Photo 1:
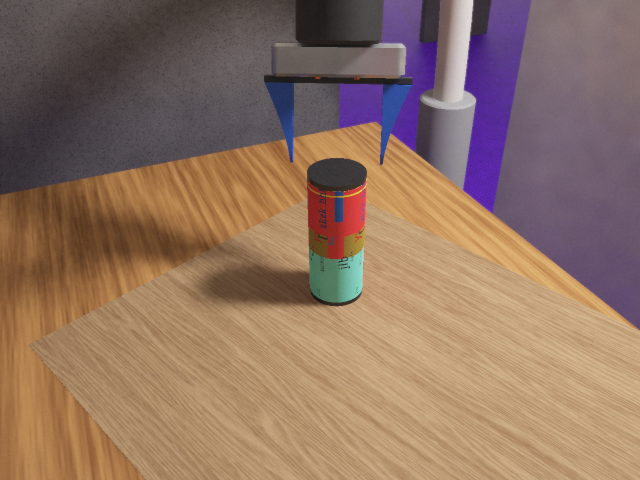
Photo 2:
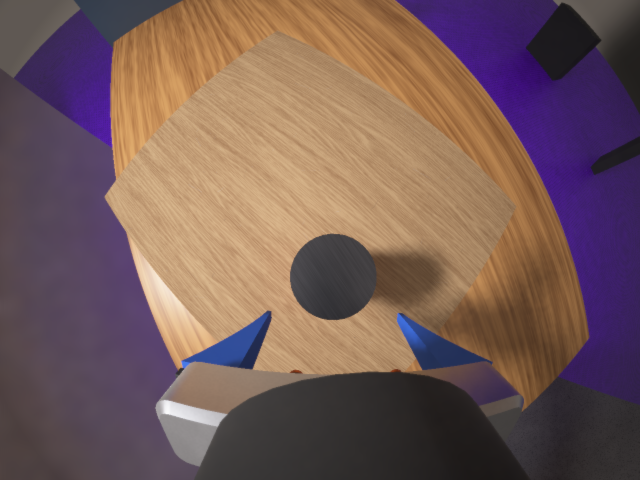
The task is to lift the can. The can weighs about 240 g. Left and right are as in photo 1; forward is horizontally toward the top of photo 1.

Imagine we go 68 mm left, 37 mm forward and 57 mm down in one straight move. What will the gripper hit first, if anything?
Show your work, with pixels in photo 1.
Path of the gripper's tip: [336, 163] to [269, 196]
Height above the table: 129 mm to 73 mm
Nothing is in the way.
Answer: Nothing
